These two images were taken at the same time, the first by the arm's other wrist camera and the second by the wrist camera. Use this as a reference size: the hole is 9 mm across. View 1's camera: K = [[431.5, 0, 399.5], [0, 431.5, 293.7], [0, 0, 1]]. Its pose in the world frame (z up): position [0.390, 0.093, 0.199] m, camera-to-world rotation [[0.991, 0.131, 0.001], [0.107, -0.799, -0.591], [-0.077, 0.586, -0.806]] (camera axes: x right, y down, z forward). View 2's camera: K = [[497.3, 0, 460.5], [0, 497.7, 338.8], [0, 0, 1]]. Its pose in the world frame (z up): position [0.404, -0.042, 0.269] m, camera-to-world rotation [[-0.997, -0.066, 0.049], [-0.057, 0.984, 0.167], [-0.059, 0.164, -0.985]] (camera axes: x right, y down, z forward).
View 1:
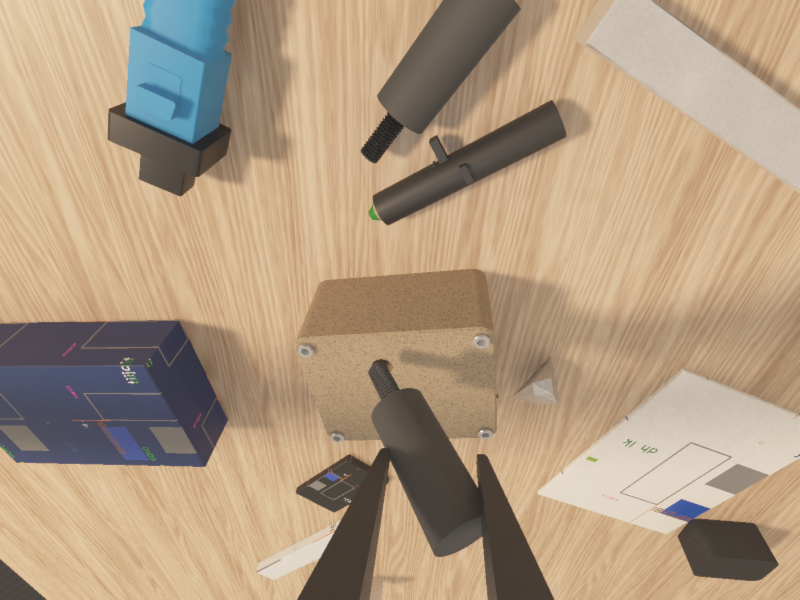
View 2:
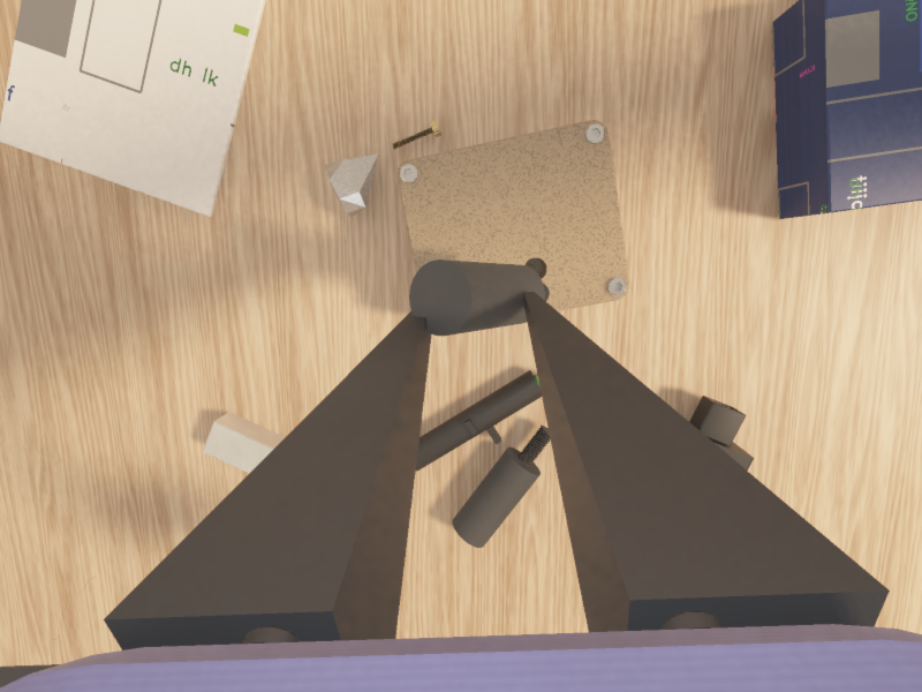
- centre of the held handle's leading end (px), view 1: [377, 369]
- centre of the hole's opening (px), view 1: [382, 366]
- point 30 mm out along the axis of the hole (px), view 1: [373, 427]
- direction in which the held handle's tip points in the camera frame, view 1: [-0.41, -0.59, 0.70]
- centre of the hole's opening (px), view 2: [535, 269]
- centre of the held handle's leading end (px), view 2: [540, 293]
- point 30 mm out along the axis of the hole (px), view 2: [543, 271]
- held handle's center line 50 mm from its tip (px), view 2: [470, 296]
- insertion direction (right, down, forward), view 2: [0.06, -0.16, 0.98]
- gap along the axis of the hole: 9.9 mm
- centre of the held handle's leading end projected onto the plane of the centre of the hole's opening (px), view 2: [537, 291]
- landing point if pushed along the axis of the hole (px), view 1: [380, 351]
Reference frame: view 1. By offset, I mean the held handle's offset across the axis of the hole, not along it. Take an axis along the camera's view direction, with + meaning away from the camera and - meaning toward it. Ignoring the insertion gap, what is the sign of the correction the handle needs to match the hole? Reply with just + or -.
+
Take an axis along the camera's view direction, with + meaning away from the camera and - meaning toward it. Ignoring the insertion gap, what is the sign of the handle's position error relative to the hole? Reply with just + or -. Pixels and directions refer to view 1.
-
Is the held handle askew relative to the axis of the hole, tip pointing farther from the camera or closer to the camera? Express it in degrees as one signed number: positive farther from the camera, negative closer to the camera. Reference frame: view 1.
0
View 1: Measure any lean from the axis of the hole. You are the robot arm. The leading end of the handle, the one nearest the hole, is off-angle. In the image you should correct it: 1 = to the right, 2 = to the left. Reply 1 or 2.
1
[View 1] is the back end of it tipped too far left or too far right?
right
